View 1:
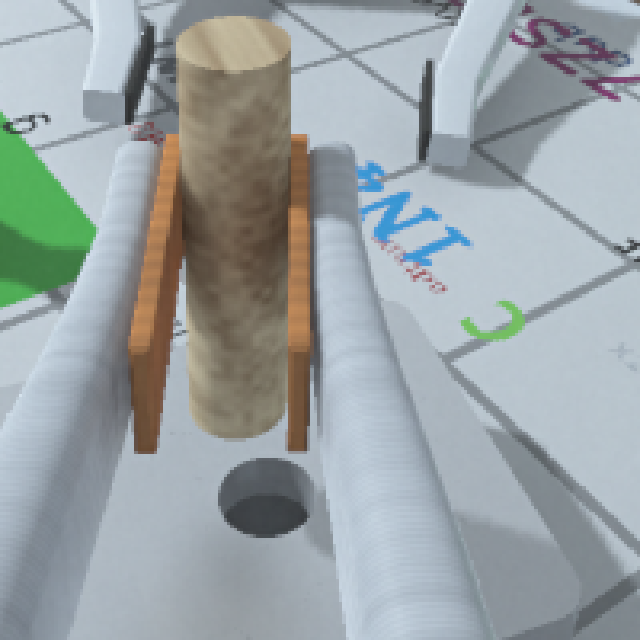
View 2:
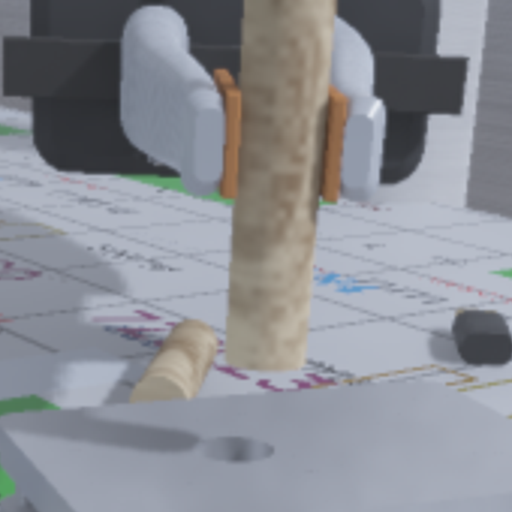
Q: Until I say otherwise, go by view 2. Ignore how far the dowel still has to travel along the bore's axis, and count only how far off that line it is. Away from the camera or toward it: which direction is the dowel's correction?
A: Away from the camera.
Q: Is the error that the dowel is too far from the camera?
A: No
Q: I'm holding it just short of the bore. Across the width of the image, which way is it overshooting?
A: To the right.
